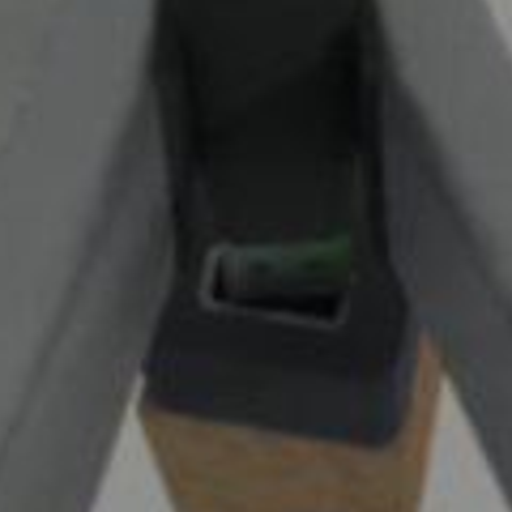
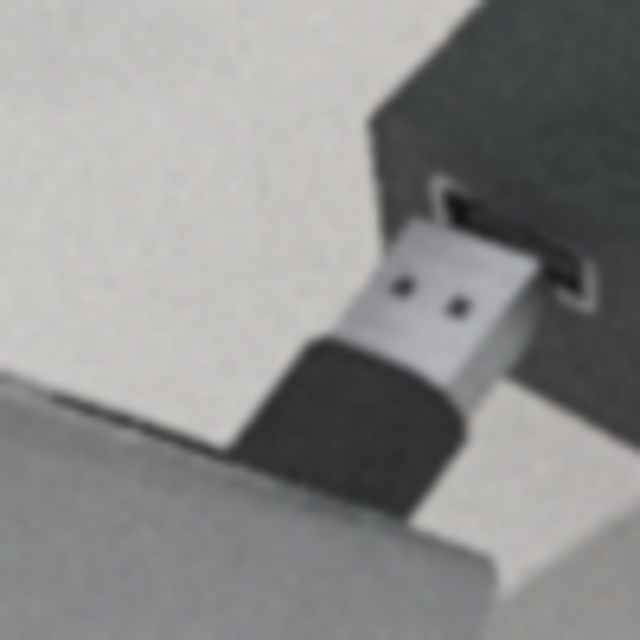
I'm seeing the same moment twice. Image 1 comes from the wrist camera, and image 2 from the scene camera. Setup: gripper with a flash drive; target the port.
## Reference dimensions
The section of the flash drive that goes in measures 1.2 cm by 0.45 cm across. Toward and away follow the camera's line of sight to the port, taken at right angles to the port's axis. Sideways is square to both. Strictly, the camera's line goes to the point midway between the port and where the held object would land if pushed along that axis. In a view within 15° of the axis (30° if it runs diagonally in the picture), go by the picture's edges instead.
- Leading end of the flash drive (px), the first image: (288, 277)
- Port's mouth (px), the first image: (277, 286)
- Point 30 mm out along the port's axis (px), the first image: (252, 152)
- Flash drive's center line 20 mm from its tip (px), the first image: (277, 155)
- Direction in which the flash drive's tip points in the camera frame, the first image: [0.07, 0.63, 0.77]
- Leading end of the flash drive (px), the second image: (488, 255)
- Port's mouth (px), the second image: (514, 243)
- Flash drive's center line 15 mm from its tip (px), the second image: (367, 417)
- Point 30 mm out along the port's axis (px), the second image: (252, 525)
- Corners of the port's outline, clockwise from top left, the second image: (439, 181), (584, 258), (588, 305), (445, 228)
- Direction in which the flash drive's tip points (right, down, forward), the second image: [0.56, -0.75, 0.36]
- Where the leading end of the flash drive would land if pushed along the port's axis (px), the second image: (502, 241)
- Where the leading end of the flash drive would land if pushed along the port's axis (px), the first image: (289, 283)

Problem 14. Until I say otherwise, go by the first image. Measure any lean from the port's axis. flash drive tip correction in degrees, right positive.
2.5

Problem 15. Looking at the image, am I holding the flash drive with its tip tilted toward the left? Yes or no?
Yes

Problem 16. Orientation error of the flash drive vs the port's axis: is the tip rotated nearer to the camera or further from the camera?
Nearer

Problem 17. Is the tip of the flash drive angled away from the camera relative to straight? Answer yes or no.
no

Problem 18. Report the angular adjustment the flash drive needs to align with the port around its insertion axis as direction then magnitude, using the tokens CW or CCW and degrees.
CW 15.0
